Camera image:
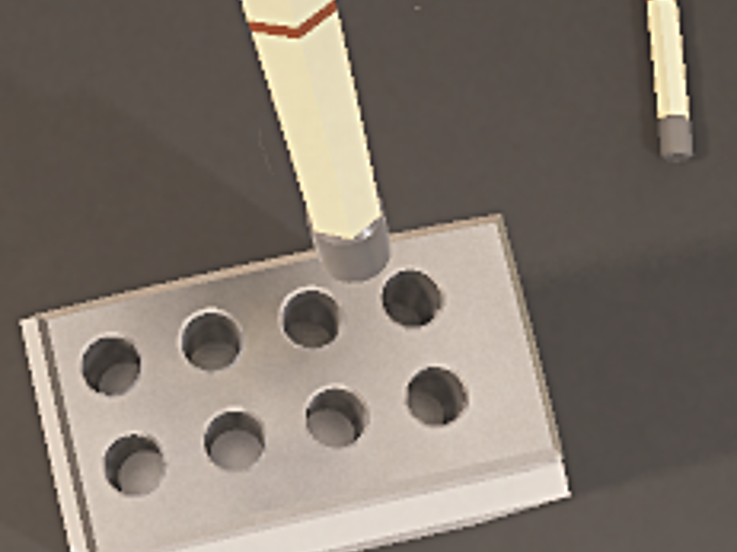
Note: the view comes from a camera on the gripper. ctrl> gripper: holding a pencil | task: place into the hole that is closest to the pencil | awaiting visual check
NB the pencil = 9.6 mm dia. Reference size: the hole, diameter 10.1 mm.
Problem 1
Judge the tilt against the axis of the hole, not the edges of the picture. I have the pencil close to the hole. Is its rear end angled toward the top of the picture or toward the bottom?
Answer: Top
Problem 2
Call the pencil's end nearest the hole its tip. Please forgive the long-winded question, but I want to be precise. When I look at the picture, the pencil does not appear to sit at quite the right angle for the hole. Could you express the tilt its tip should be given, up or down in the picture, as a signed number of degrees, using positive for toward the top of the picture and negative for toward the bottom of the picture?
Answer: +14°
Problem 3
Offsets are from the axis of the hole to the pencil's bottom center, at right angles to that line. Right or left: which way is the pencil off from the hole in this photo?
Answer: It's off to the right.
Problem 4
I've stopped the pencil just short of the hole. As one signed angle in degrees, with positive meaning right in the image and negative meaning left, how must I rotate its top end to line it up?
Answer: 11°
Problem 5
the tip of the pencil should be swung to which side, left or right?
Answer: left
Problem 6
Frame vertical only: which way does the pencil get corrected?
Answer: Toward the top
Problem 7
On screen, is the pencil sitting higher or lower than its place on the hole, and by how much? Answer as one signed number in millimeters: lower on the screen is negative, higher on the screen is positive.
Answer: -1.4 mm
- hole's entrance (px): (312, 318)
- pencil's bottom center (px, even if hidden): (355, 254)
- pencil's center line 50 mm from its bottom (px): (291, 10)
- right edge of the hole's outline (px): (342, 318)
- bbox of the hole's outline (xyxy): [282, 289, 342, 347]
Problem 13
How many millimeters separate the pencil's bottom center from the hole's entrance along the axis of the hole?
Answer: Can't tell exactly when looking along the axis: about 28 to 50 mm. A side view would help.
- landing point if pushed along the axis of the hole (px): (334, 326)
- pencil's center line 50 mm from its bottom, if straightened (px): (397, 113)
